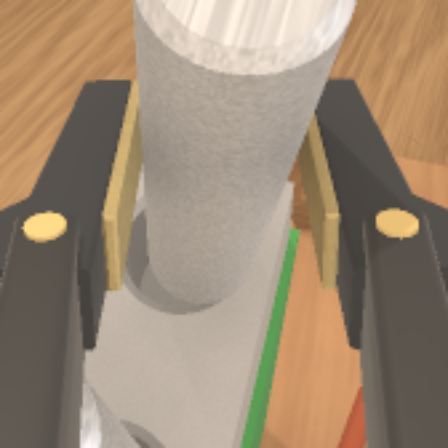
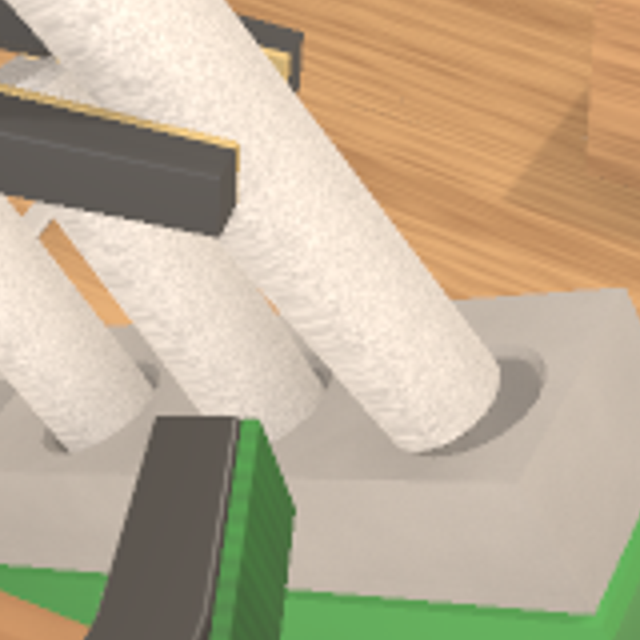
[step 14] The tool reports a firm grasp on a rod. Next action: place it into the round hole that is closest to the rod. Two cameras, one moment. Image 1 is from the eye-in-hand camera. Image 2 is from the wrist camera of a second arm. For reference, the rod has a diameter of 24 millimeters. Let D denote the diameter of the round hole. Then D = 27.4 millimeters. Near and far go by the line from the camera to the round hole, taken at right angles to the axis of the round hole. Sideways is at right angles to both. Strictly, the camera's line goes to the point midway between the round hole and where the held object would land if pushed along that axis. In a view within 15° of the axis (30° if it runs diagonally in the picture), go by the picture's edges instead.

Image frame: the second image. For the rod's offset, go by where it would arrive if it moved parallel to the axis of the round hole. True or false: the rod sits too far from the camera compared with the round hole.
False
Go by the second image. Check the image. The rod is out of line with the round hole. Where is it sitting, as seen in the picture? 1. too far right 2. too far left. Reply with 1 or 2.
2
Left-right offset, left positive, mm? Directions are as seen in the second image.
4.3 mm
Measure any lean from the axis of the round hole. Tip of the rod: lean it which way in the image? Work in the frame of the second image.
Left
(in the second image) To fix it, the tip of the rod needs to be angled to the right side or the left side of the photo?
It needs to be angled to the left side.
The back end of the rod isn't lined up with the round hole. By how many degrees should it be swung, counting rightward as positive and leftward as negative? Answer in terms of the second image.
+7°
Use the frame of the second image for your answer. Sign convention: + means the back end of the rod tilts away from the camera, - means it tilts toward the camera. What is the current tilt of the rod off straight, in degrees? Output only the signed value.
-2
